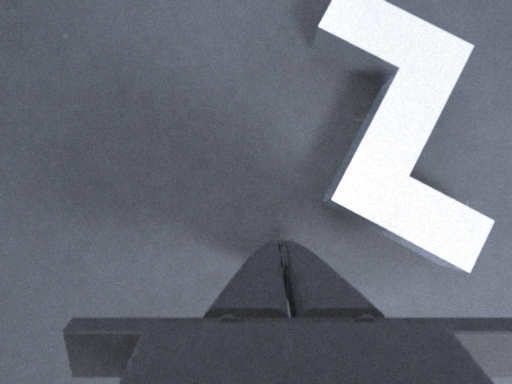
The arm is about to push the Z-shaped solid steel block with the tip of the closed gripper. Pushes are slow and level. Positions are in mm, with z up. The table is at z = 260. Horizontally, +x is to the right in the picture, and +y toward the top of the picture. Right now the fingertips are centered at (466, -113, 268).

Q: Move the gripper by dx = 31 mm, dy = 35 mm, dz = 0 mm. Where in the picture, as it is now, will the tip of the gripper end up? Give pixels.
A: (357, 170)

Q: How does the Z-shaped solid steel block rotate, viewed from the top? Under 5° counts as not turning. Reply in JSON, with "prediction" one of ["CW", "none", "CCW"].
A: {"prediction": "none"}

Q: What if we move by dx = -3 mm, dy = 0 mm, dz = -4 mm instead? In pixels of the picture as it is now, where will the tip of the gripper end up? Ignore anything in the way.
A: (272, 256)
